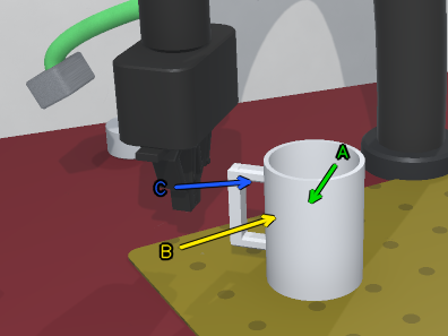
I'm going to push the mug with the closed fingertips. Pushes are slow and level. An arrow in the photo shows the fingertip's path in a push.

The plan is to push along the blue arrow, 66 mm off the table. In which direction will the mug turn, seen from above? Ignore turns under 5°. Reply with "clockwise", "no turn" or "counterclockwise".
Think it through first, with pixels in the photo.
The push goes from (176, 187) to (248, 182).
In the photo, it goes mostly right.
The center of mass is at (306, 225). Projected to the push's height, it's at (305, 194).
The push's line passes above the center of mass.
Pushing right, above the center of mass, turns it clockwise.
Answer: clockwise
